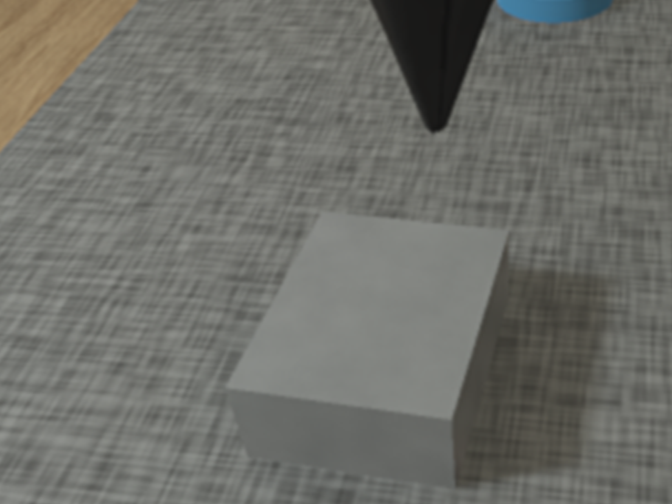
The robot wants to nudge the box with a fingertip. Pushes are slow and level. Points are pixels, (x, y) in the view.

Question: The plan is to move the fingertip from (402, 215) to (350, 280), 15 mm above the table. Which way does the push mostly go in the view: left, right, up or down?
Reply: down

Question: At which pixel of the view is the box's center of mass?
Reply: (383, 339)

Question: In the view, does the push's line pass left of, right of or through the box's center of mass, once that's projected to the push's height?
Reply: Left of it

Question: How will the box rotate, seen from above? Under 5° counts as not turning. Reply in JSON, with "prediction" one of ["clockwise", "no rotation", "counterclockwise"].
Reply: {"prediction": "counterclockwise"}
